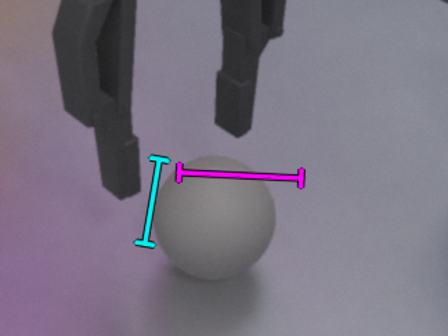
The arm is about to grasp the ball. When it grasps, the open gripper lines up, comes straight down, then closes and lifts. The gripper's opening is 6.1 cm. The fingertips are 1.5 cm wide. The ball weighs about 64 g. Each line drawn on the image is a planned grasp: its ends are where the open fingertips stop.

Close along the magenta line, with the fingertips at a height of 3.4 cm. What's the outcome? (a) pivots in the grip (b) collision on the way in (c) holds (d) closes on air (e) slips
b
